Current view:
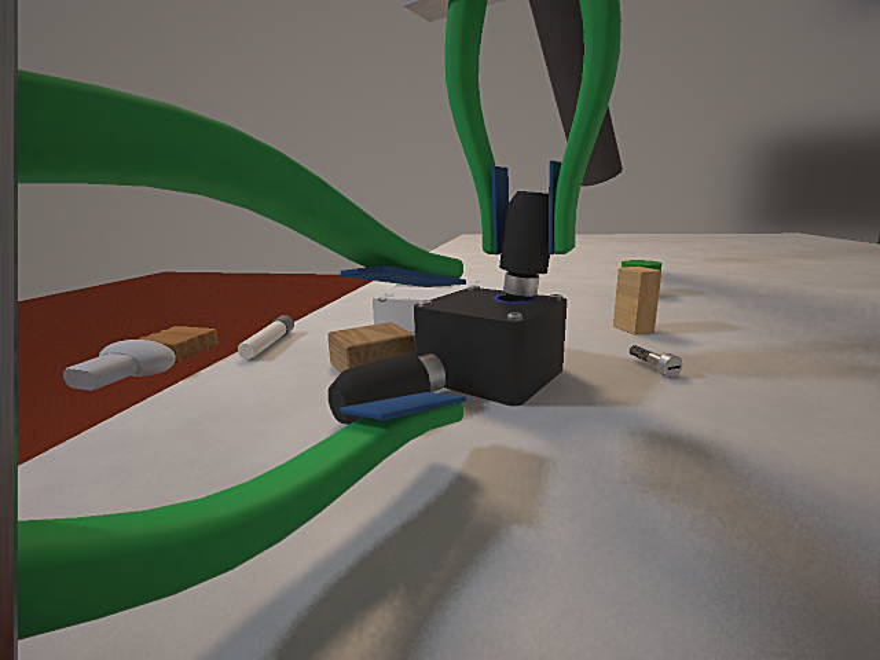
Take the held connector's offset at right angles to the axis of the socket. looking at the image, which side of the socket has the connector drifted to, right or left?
right

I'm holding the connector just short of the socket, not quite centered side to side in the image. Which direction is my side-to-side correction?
Leftward.

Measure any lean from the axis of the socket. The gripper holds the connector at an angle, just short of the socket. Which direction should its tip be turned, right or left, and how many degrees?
Right, 6.0 degrees
